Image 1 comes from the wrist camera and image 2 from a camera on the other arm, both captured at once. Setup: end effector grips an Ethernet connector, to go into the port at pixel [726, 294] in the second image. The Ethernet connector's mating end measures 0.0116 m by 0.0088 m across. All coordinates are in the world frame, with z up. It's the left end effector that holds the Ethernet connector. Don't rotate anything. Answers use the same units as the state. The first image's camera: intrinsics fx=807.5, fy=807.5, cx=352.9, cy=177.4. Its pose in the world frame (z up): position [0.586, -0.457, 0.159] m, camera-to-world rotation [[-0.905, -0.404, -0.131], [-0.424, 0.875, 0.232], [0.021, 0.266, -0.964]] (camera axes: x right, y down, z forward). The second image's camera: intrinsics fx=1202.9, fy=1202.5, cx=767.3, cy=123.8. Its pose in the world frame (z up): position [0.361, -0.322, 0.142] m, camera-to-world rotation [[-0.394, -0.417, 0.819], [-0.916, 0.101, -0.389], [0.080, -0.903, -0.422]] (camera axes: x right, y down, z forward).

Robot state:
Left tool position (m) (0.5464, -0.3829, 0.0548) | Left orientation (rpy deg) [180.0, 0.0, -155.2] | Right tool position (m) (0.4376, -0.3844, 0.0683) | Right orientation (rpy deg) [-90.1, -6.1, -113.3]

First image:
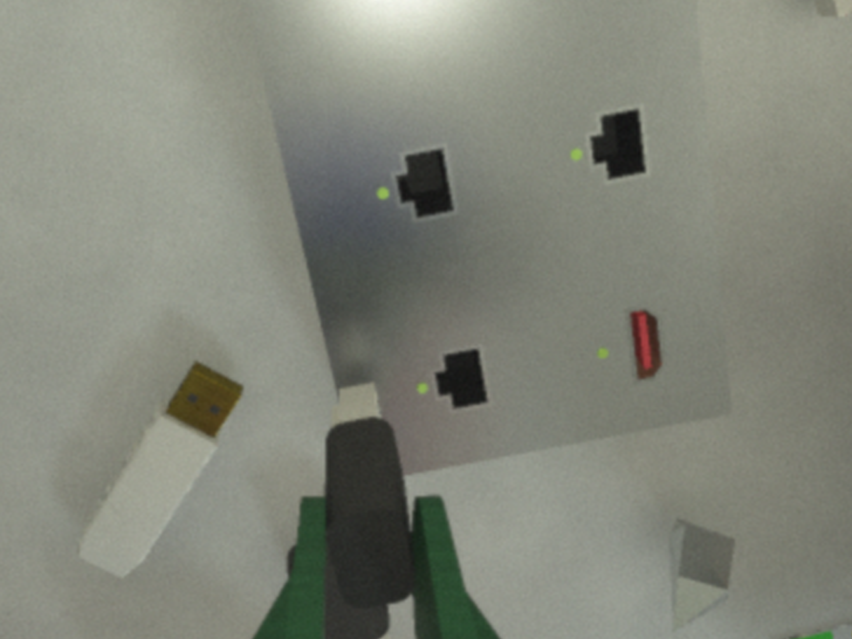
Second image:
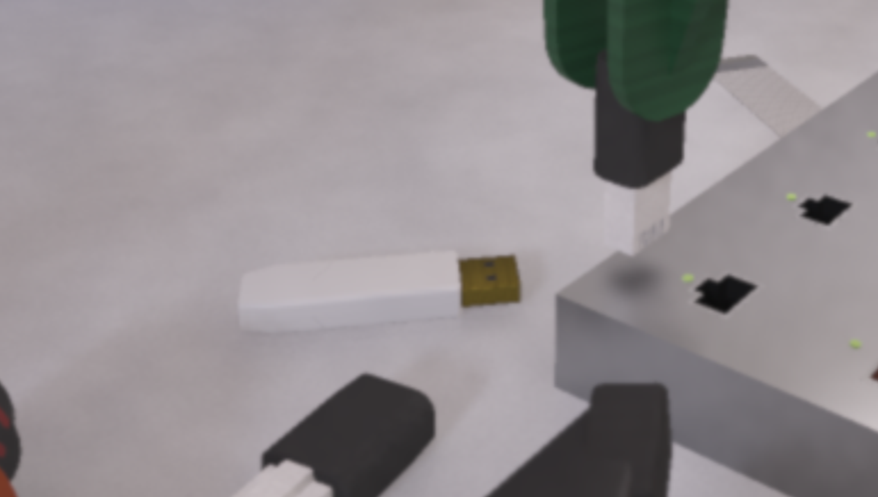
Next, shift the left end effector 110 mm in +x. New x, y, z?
(0.6564, -0.3829, 0.0548)

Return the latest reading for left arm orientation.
[180.0, 0.0, -155.2]

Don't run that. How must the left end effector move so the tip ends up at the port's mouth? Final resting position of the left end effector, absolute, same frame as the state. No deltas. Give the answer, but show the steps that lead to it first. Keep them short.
Now at (0.5464, -0.3829, 0.0548)
Move by (-0.0161, -0.0122, -0.0045)
x: 0.5464 - 0.0161 = 0.5303
y: -0.3829 - 0.0122 = -0.3951
z: 0.0548 - 0.0045 = 0.0503
=> (0.5303, -0.3951, 0.0503)
